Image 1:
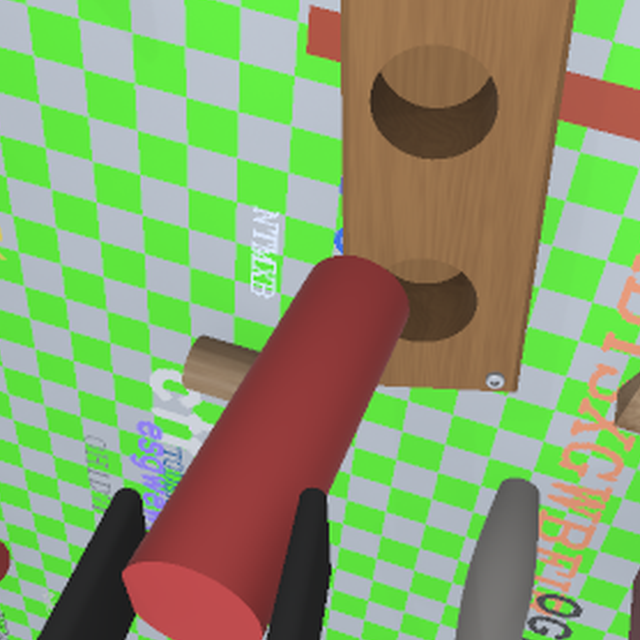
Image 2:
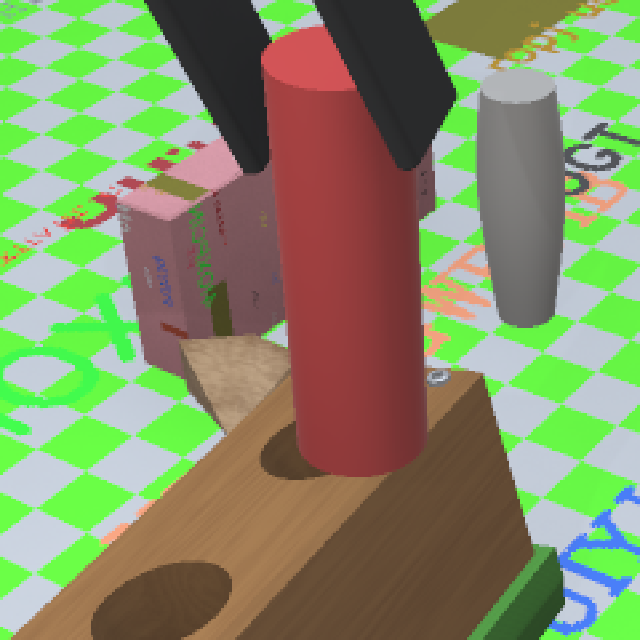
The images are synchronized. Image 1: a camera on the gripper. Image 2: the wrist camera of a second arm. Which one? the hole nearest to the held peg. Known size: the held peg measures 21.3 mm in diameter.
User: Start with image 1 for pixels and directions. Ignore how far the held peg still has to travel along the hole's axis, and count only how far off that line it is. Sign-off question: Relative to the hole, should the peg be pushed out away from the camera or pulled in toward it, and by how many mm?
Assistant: Out away from the camera, 3.9 mm
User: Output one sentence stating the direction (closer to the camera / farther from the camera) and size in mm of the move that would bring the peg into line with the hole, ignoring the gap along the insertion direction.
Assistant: Move it 3.9 mm farther from the camera.
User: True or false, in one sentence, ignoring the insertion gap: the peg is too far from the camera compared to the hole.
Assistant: False, it is not too far from the camera.
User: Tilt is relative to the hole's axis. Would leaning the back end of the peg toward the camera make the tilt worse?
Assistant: No
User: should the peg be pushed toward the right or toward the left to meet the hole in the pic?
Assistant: toward the right
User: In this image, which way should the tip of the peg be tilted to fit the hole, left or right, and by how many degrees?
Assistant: Left, 15 degrees
